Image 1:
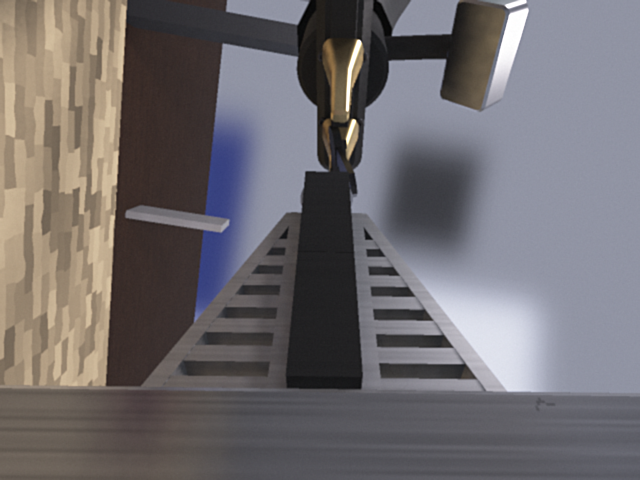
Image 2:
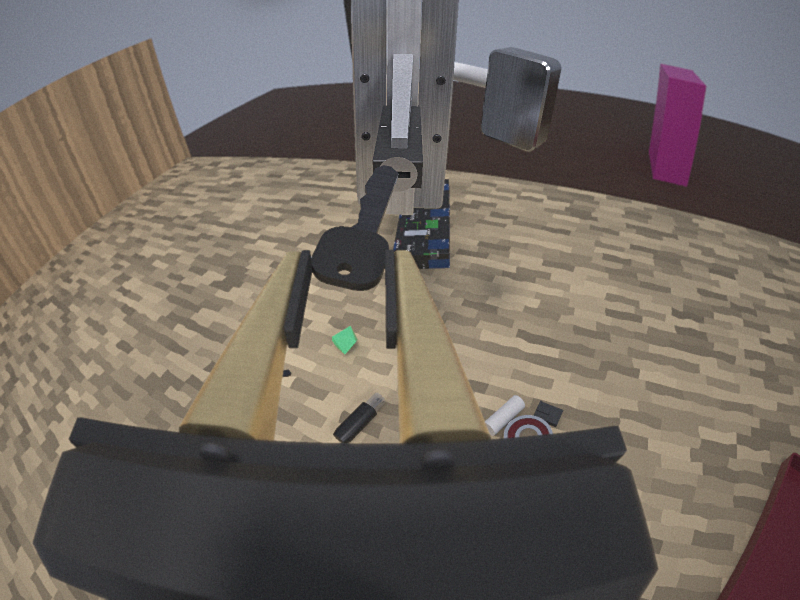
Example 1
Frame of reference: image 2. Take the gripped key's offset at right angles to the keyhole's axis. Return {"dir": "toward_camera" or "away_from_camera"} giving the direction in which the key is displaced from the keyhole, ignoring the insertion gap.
{"dir": "toward_camera"}
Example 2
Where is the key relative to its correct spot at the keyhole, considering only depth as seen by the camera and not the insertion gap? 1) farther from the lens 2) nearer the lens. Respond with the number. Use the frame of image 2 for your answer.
2
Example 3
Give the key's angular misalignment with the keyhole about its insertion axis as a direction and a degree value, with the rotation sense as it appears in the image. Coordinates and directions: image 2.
clockwise 5.8 deg
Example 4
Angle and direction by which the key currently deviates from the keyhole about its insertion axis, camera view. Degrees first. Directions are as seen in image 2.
5.8° clockwise
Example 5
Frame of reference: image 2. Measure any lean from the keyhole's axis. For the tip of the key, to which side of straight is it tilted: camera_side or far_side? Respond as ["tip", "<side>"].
["tip", "camera_side"]
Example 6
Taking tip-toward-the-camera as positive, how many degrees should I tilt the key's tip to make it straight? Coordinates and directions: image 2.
-7.1 degrees
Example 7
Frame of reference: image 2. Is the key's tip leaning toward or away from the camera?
It's leaning toward the camera.
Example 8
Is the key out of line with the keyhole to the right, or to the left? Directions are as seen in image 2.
left
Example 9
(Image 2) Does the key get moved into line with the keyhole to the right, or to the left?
right
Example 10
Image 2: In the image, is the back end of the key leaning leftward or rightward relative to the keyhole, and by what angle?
Leftward, 9.7°
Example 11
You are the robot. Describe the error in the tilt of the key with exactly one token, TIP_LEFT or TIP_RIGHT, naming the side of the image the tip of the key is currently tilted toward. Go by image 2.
TIP_RIGHT
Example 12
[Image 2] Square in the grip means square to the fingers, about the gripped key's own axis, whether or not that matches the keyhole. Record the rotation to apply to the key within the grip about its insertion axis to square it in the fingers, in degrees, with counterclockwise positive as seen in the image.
+4.7°
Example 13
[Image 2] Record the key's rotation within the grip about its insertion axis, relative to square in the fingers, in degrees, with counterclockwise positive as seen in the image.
-4.7°
